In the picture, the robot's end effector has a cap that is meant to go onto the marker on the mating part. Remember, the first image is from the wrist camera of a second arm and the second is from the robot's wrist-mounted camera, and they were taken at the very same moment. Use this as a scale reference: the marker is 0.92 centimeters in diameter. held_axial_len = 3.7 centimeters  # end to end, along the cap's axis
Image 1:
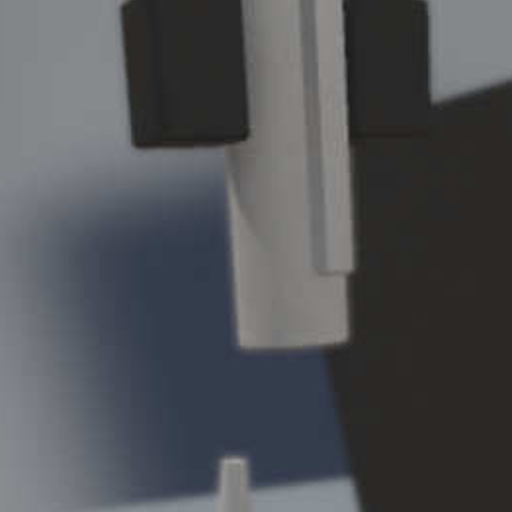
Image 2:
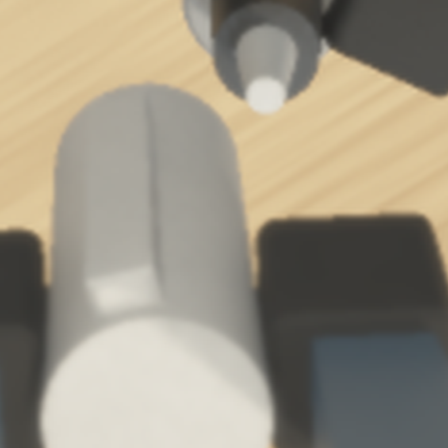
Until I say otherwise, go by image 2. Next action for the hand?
Tilt the cap's tail end 3.6° left, pivoting on its leading end. Move the cap 8.1 mm right and 1.0 mm towards the camera. Then push it straight on.
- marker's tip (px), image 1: (234, 460)
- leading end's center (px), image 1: (293, 344)
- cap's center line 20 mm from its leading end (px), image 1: (283, 161)
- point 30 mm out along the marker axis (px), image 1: (230, 186)
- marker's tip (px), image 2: (265, 95)
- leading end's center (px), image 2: (146, 168)
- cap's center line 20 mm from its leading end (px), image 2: (151, 289)
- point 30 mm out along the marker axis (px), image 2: (263, 264)
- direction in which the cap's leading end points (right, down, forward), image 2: [-0.04, -0.41, 0.91]
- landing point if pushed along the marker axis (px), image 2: (155, 101)
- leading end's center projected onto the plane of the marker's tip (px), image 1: (294, 456)
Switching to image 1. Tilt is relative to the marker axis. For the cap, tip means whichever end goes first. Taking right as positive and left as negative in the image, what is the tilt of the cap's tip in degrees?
3.1°
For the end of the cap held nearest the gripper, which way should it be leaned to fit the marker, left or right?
right
